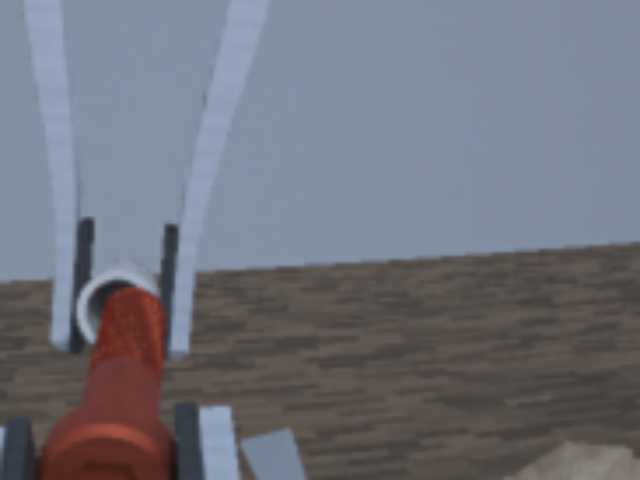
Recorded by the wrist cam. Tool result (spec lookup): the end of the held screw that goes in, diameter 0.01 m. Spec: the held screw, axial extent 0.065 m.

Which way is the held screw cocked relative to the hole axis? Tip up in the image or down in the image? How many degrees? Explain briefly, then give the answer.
Tip at [134, 316]
50 mm back along its center line: [114, 442]
If it were straight, that would be at [125, 353]
The difference has a component of 90.1 px down in the image
At about 8.72 px/mm, that's 90.1 / 8.72 = 10.3 mm
Its tail end leans asin(10.3 / 50) = 12° that way, so its tip points up in the image
So: 12° up

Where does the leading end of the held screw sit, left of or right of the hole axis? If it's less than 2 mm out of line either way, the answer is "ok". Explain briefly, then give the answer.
Tip at [134, 316], hole at [118, 311]
Gap along the axis ≈ 1.8 mm
Pushed straight in, it lands at [134, 315]
Its miss has a component of 16.7 px right
Scale that way ≈ 6.41 px/mm
Offset = 16.7 / 6.41 = 2.6 mm
So: right

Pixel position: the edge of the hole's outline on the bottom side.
[118, 343]

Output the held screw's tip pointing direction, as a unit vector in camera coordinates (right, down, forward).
[0.01, -0.16, 0.99]
